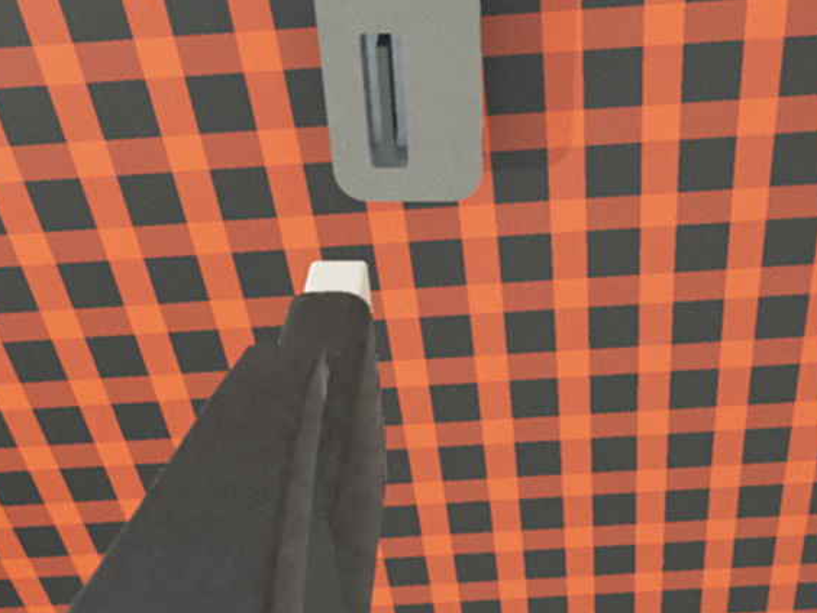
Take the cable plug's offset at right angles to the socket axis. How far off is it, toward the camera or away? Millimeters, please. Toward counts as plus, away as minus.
-1.3 mm
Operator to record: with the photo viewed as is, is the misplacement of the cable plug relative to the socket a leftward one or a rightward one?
Rightward
